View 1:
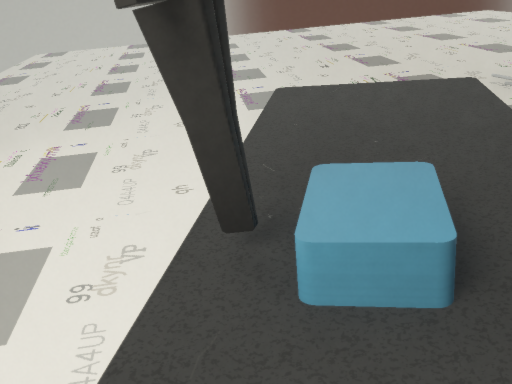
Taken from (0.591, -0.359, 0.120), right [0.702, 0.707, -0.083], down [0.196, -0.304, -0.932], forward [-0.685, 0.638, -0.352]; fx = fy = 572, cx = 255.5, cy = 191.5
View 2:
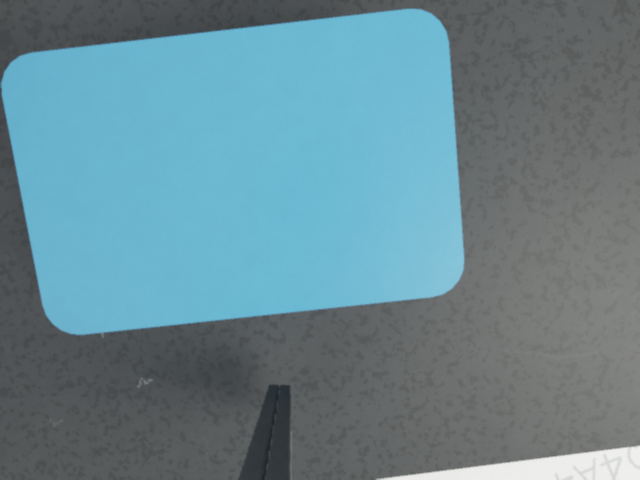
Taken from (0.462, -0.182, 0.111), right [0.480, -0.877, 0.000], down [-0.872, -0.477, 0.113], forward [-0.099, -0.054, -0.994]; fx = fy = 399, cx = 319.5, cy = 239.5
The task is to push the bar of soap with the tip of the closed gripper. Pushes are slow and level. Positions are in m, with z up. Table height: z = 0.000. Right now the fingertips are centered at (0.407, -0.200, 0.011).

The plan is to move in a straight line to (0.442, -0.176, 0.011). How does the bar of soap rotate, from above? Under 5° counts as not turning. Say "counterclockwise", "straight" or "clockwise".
straight
